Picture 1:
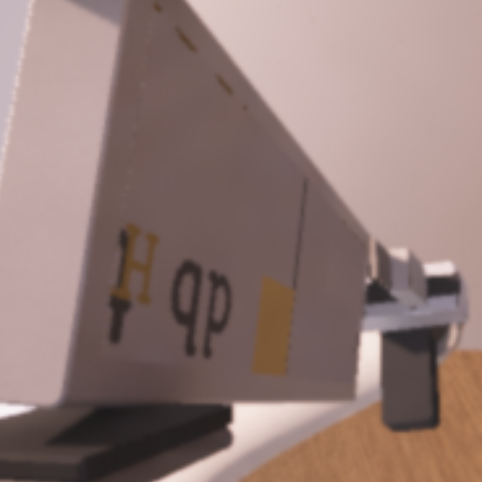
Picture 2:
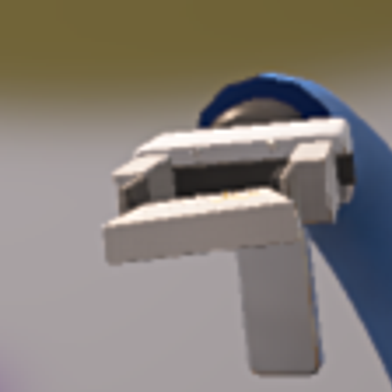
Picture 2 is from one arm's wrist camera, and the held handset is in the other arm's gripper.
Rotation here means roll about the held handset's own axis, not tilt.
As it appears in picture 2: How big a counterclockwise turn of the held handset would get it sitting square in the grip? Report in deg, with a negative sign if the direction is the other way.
-4
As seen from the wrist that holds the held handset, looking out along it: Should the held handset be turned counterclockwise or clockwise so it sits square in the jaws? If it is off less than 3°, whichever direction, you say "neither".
counterclockwise
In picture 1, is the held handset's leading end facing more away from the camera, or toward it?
away
